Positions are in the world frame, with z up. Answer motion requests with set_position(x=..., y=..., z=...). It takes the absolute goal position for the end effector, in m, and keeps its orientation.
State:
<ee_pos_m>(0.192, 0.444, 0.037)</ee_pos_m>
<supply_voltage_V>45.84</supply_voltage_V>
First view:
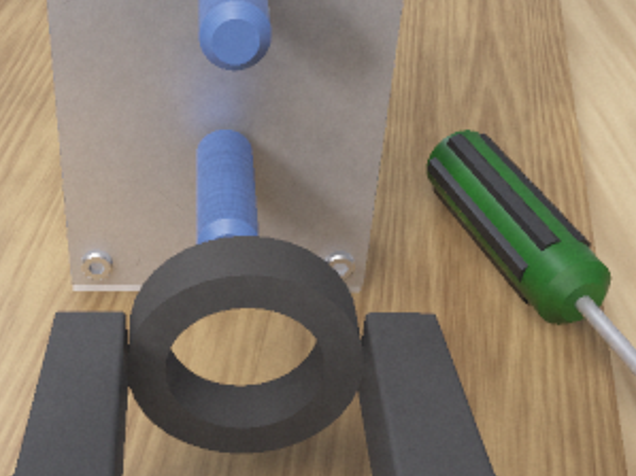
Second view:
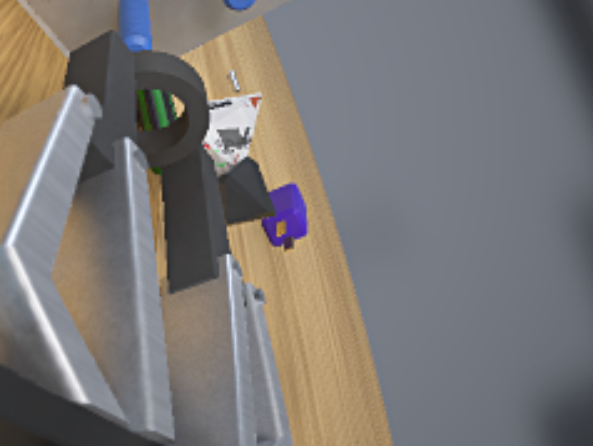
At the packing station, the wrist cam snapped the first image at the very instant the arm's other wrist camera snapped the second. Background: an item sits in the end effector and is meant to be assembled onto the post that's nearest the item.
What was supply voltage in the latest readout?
45.84 V

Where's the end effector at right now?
(0.192, 0.444, 0.037)
